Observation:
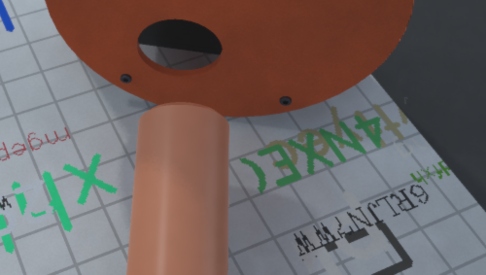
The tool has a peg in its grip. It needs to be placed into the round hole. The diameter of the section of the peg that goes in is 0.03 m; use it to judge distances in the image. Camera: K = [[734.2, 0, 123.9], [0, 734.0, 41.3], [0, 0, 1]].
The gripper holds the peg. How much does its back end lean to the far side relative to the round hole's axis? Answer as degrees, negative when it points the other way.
+10
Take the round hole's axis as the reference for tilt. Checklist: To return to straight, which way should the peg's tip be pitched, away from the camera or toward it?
The tip should be pitched 10° away from the camera.
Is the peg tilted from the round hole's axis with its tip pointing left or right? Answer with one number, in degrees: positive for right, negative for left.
-4
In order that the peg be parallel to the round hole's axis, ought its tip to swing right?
yes
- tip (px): (183, 120)
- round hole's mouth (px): (179, 49)
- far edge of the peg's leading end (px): (180, 136)
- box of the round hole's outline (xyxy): [136, 19, 222, 77]
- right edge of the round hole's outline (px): (222, 54)
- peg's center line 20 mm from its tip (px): (181, 176)
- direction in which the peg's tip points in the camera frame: [0.08, -0.84, 0.53]
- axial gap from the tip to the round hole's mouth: 31.1 mm
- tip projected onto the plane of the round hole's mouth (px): (192, 51)
